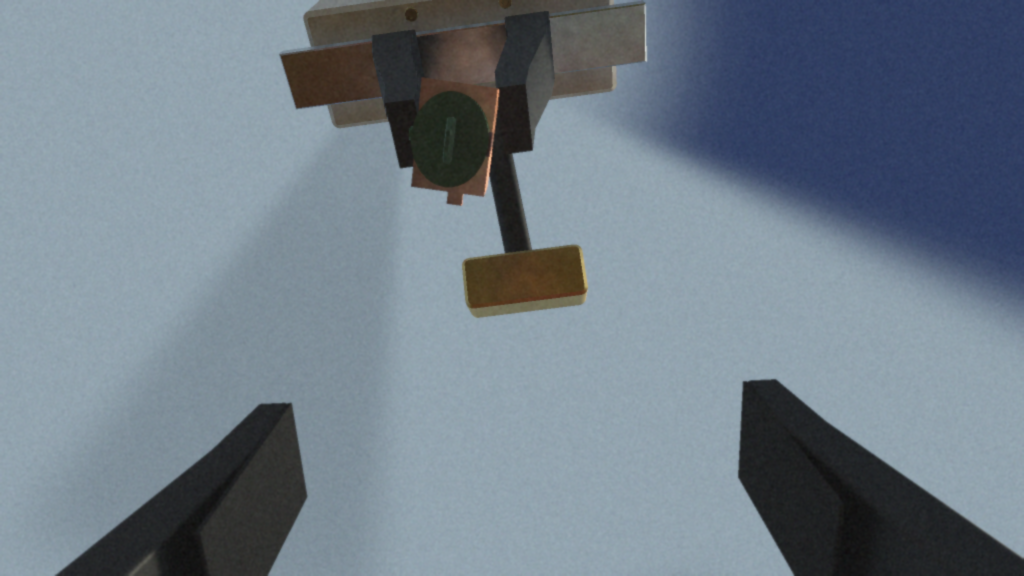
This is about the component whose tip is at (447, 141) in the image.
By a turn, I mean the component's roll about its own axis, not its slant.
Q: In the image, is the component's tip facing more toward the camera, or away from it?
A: Toward
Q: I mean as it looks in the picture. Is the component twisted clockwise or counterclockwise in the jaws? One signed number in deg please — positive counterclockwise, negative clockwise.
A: -15
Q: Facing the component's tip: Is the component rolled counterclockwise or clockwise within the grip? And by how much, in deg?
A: Clockwise, 15°
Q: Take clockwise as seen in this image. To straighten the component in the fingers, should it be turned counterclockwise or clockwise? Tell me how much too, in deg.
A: Counterclockwise, 15°
